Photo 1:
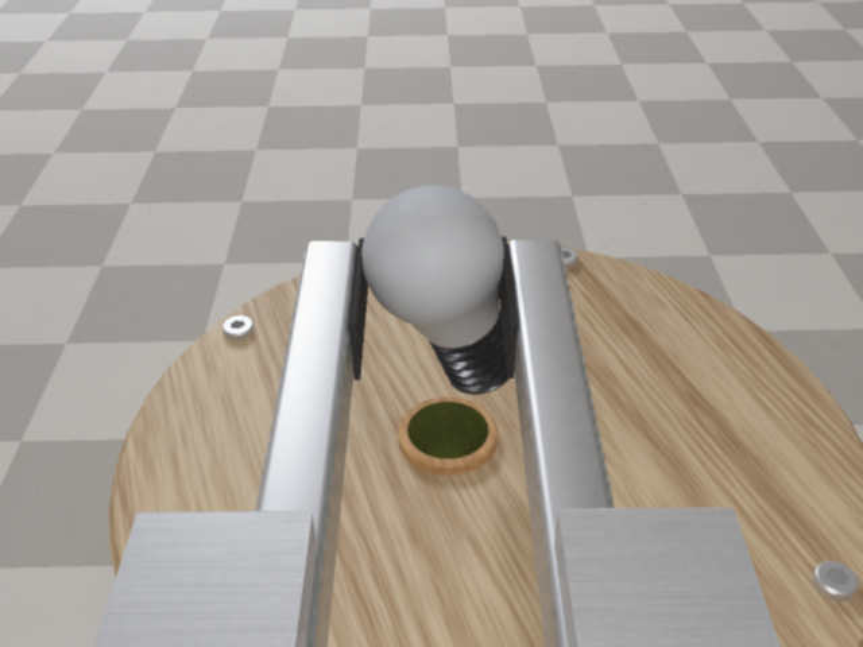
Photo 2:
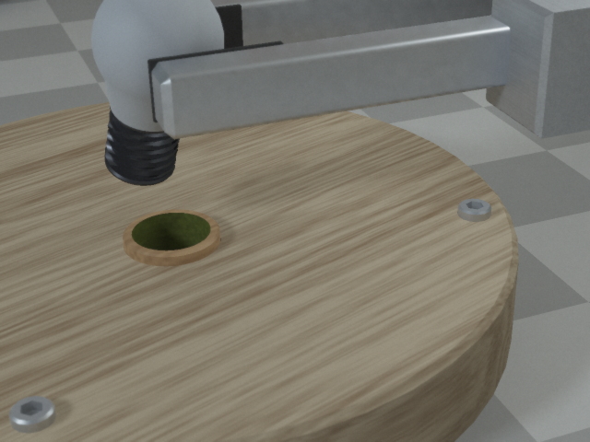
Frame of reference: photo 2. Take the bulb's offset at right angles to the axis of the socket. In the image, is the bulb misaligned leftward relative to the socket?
Yes

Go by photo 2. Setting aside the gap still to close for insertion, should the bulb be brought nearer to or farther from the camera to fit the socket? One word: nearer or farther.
nearer

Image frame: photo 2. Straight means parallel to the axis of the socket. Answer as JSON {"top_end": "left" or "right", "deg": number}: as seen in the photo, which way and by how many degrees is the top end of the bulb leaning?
{"top_end": "right", "deg": 11}

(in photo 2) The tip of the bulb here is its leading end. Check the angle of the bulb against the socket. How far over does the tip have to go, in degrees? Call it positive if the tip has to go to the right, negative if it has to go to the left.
+11°

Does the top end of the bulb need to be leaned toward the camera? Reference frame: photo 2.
No

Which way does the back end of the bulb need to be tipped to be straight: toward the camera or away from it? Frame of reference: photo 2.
The back end needs to be tipped away from the camera.
